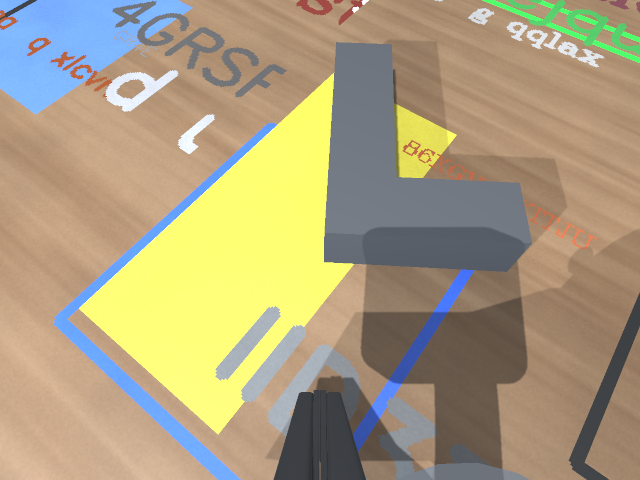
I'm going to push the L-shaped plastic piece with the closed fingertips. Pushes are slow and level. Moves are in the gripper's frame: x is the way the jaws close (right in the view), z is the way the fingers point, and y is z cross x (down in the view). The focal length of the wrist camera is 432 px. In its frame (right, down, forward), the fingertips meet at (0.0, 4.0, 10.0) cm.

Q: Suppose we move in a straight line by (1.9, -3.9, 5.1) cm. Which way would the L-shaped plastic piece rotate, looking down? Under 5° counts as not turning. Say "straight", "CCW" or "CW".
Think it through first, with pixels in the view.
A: The push goes from (319, 412) to (383, 185).
In the view, it goes mostly up.
The center of mass is at (386, 167). Projected to the push's height, it's at (388, 161).
The push's line passes through the center of mass.
Pushing up, through the center of mass, slides it with almost no turn.
Answer: straight
